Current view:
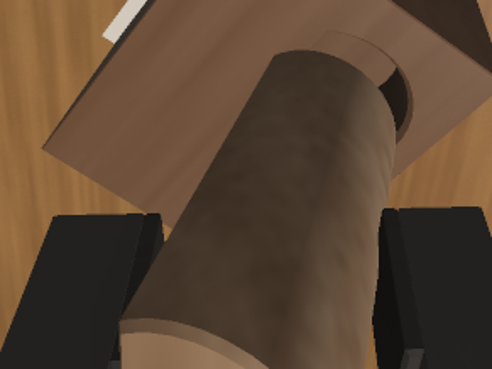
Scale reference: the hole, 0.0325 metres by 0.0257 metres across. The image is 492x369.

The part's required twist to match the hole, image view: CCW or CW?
CW
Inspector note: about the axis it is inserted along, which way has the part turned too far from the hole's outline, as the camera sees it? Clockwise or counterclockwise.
counterclockwise
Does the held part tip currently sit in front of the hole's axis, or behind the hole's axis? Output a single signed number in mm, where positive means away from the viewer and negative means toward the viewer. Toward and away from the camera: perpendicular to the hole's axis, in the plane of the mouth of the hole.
1.4
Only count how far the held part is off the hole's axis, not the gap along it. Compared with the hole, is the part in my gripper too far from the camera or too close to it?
It's too far from the camera.
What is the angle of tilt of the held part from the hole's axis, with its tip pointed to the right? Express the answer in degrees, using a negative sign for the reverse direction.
10
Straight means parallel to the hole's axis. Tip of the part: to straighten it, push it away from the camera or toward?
Toward
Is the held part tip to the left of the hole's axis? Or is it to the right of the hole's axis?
left
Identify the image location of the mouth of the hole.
(326, 102)
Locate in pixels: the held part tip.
(315, 121)
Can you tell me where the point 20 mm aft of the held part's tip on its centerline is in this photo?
(284, 207)
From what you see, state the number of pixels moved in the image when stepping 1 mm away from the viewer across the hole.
3.9
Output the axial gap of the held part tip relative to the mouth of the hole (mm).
3.8
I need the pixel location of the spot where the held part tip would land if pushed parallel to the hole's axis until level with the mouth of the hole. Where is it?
(317, 106)
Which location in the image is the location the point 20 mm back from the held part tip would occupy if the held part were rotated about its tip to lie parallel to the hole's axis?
(303, 222)
